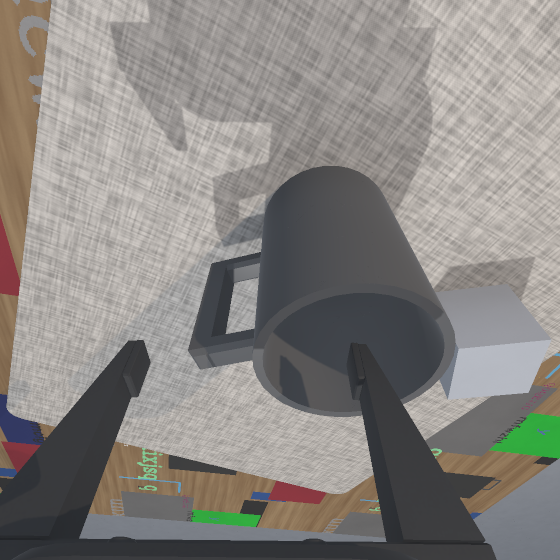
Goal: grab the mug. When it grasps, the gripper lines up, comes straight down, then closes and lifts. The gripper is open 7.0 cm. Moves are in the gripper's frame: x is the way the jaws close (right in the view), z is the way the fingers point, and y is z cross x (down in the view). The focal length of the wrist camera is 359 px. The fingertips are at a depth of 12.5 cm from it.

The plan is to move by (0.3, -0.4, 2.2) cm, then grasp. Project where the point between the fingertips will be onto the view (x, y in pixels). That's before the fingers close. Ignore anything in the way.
(259, 302)

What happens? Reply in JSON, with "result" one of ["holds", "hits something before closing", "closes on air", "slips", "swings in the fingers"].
{"result": "holds"}
